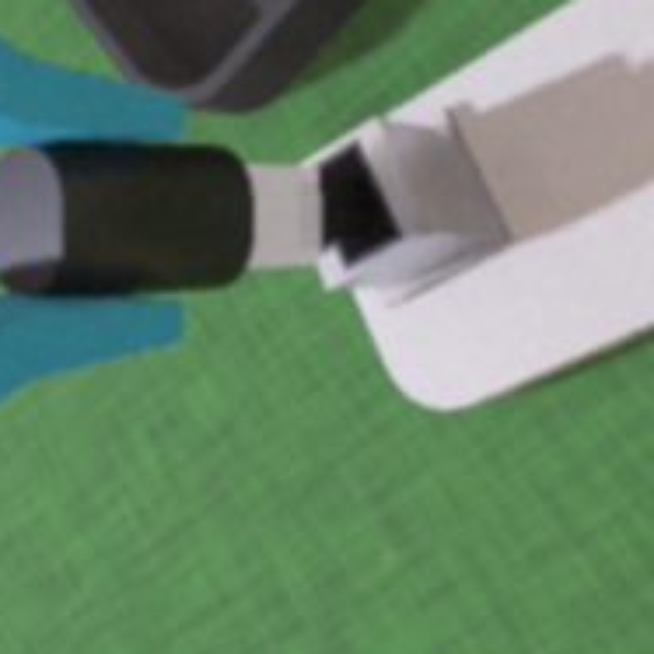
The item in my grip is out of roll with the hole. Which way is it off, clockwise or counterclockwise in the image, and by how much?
Clockwise, by 27°.
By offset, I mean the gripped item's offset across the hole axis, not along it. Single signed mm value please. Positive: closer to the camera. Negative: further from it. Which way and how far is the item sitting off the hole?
-3
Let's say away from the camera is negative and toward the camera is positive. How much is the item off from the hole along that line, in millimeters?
-3 mm
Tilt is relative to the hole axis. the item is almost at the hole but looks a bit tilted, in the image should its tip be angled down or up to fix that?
its tip should be angled down.
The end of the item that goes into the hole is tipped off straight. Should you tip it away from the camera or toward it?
away
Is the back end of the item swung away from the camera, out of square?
Yes
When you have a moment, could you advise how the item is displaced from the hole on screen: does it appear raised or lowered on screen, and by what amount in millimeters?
Lowered, 2 mm
